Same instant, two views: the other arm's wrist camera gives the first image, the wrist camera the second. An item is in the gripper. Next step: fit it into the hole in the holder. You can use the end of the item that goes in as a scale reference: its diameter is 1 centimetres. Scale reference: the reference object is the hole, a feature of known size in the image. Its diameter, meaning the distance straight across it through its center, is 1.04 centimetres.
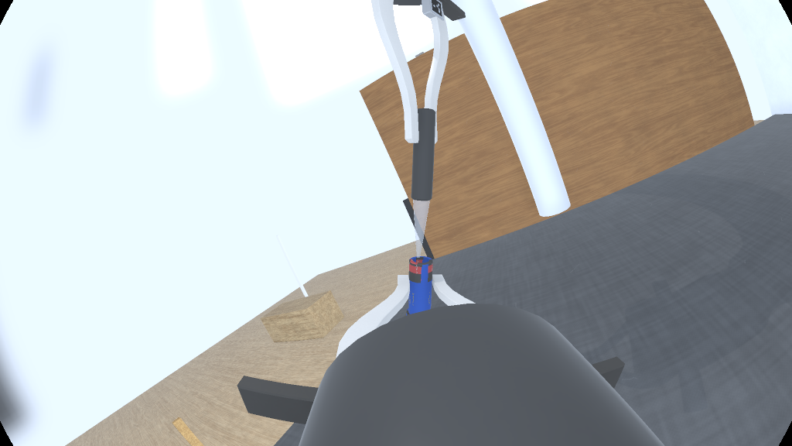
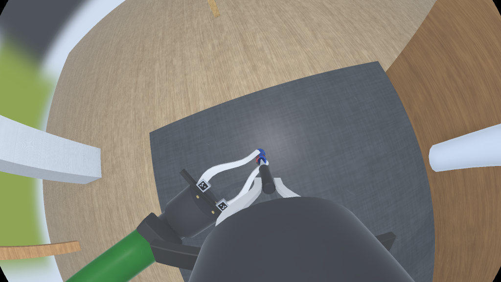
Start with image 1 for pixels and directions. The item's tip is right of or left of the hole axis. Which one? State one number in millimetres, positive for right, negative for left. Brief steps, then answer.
Tip at (418, 257), hole at (420, 259)
Gap along the axis ≈ 1.4 mm
Pushed straight in, it lands at (418, 259)
Its miss has a component of 2.8 px left
Scale that way ≈ 1.63 px/mm
Offset = 2.8 / 1.63 = 1.7 mm
Answer: -1.7
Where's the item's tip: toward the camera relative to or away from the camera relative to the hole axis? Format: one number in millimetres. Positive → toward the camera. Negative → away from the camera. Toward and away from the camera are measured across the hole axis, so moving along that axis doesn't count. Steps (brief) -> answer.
Image 1: tip at (418, 257), hole at (420, 259)
Image 2: tip at (261, 159), hole at (261, 160)
Let g be the gap along the axis, d the offset away from image 1's camera, and s the offset to the right in image 1
s ≈ -1.7 mm
In image 1 it looks 1.7 mm out along the axis: 0.94 g + 0.35 d = 1.7
In image 2 it looks 0.4 mm across the axis (right is positive): 0.93 d + 0.37 s = 0.4
Solving: g = 1.4 mm, d = 1.1 mm
Answer: -1.1
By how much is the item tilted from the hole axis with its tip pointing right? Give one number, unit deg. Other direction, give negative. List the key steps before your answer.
Tip at (418, 257)
50 mm back along its center line: (422, 174)
If it were straight, that would be at (418, 174)
The difference has a component of 3.7 px right
At about 1.73 px/mm, that's 3.7 / 1.73 = 2.1 mm
Its rear end leans asin(2.1 / 50) = 2° that way, so its tip points left
Answer: -2
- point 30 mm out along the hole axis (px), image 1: (421, 211)
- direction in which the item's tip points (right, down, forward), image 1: [-0.03, 0.97, 0.22]
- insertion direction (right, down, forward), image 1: [0.01, 0.98, 0.22]
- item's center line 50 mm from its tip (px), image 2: (265, 173)
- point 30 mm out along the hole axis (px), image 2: (262, 167)
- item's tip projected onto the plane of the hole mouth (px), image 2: (261, 159)
